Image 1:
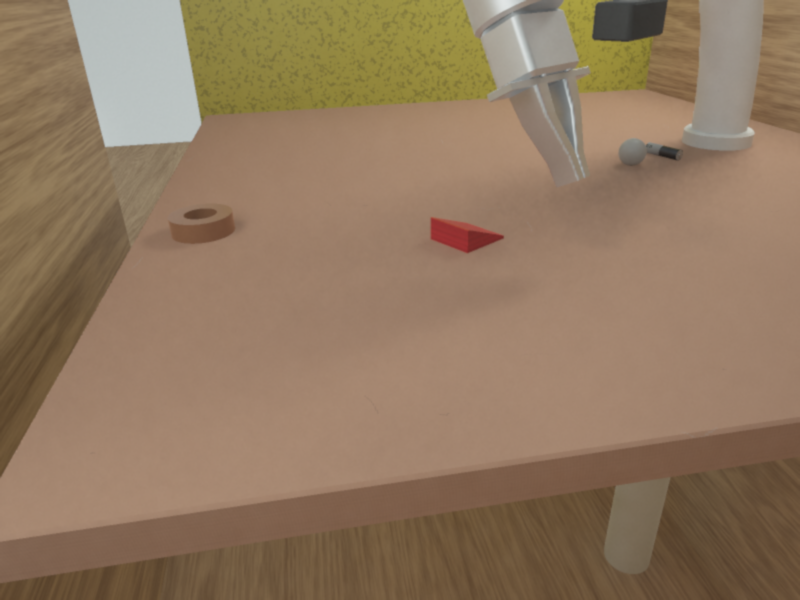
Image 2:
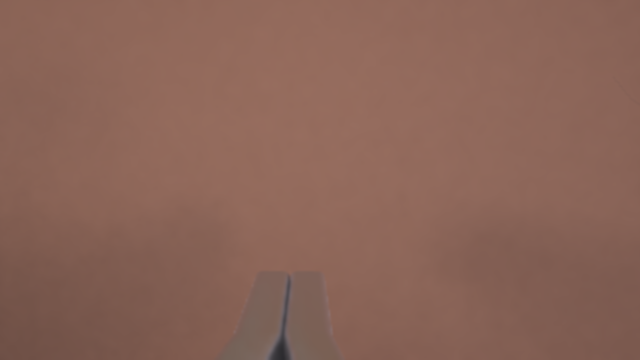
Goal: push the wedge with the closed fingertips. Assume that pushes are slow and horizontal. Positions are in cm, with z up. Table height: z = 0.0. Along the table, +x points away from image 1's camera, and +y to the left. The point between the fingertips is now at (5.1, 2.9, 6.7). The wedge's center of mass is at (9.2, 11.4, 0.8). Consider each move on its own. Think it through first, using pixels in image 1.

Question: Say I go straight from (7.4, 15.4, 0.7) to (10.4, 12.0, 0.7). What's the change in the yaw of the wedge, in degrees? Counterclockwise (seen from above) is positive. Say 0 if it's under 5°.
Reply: Center of mass: (462, 233)
Path: (419, 242) to (454, 228)
Looking along the push, its line passes 1.3 cm left of the center of mass.
Pushing on the left turns it clockwise.
Answer: -43

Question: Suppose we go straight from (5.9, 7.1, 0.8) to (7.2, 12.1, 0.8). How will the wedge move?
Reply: Center of mass: (462, 233)
Path: (515, 245) to (456, 241)
Looking along the push, its line passes 2.2 cm left of the center of mass.
Pushing on the left turns it clockwise.
Answer: It slides, and turns clockwise by about 35° (seen from above).

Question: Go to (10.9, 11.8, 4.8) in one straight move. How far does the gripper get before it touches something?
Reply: Path of the gripper's tip: (573, 181) to (457, 185)
Height above the table: 6.7 cm to 4.8 cm
Nothing is in the way.
Answer: All the way

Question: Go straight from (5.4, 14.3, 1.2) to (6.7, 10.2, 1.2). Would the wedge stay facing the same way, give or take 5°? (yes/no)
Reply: Center of mass: (462, 233)
Path: (432, 245) to (478, 238)
Looking along the push, its line passes 2.7 cm right of the center of mass.
Pushing on the right turns it counterclockwise.
Answer: no

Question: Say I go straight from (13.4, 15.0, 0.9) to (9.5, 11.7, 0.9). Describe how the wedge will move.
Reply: Center of mass: (462, 233)
Path: (421, 217) to (459, 230)
The line of the push goes through the center of mass.
That leaves almost no lever to turn it.
Answer: It slides along with almost no turn.

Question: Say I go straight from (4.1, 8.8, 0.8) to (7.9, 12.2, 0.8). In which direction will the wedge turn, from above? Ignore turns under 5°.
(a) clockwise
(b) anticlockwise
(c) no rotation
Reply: Center of mass: (462, 233)
Path: (498, 254) to (454, 237)
Looking along the push, its line passes 1.5 cm left of the center of mass.
Pushing on the left turns it clockwise.
Answer: a

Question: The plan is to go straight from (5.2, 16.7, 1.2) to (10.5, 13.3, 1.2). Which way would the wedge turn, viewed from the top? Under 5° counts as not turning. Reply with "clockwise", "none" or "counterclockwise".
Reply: Center of mass: (462, 233)
Path: (404, 247) to (440, 224)
Looking along the push, its line passes 2.3 cm left of the center of mass.
Pushing on the left turns it clockwise.
Answer: clockwise

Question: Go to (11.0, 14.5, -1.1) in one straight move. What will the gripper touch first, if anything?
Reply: Path of the gripper's tip: (573, 181) to (428, 245)
Height above the table: 6.7 cm to -1.1 cm
After 9.1 cm, a finger hits the wedge at (466, 227).
Answer: The wedge
